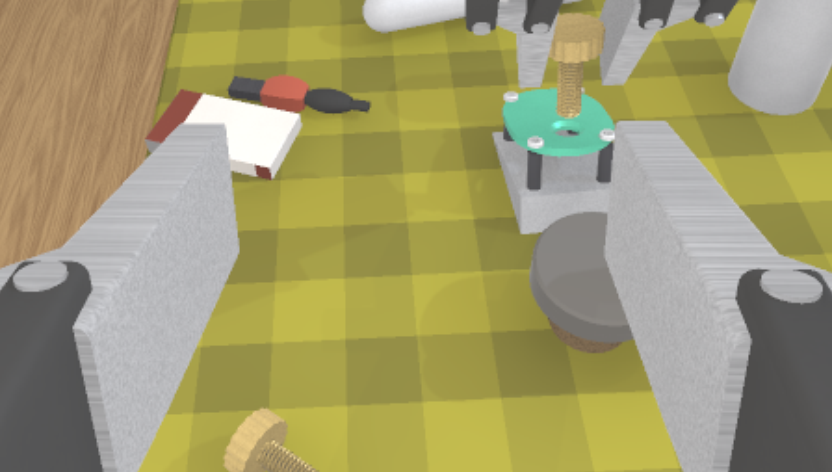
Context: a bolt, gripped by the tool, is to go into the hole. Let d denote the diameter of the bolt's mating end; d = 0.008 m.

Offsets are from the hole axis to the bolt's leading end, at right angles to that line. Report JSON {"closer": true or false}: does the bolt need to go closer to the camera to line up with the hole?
{"closer": false}

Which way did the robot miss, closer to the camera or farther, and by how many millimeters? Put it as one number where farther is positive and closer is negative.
-11 mm

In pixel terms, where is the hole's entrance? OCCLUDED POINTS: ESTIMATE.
[567, 128]

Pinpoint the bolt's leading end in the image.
[568, 111]

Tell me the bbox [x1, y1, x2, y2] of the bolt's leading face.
[556, 105, 580, 118]

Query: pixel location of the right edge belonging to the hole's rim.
[580, 129]

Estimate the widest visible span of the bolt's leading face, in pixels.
24

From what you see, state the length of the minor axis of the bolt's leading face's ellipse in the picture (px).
13

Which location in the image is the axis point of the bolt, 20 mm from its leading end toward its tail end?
[571, 58]

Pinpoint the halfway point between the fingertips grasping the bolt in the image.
[569, 55]

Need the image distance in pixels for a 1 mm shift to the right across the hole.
3.0

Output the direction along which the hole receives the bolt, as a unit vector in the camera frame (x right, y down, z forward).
[0.07, 0.86, 0.51]

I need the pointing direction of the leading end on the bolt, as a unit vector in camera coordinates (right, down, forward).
[0.11, 0.79, 0.60]

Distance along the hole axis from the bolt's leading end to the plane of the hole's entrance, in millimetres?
12 mm

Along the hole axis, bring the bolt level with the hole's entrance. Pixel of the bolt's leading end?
[566, 143]
